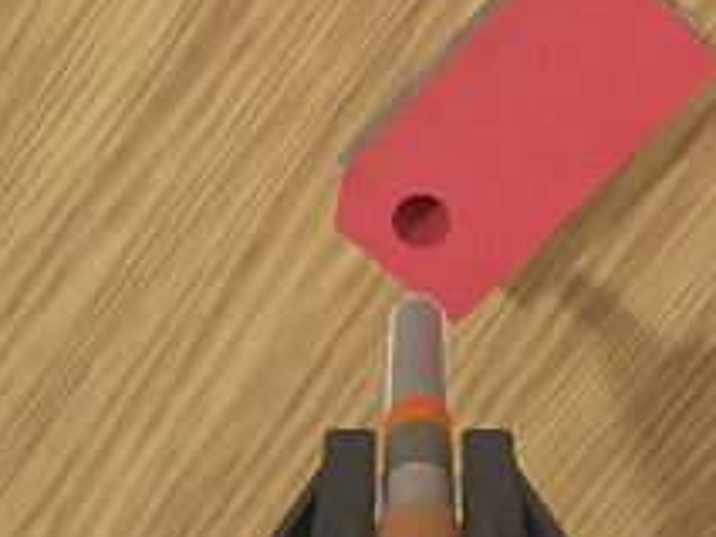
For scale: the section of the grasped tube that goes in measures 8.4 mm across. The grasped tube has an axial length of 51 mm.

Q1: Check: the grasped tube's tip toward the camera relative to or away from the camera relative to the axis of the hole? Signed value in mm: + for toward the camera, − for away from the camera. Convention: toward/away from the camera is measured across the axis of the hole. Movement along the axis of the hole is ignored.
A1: 0.5
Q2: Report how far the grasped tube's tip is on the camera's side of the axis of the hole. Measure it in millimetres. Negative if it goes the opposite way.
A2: 0.5
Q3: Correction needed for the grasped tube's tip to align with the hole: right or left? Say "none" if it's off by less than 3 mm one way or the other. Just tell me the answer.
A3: none
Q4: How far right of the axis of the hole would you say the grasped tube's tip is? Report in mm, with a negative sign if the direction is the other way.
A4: -0.6
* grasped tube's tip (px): (418, 315)
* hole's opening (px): (421, 221)
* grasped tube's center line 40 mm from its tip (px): (418, 510)
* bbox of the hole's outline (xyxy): [391, 194, 450, 248]
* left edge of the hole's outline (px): (391, 221)
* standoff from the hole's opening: 31.2 mm
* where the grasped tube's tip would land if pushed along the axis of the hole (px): (418, 218)
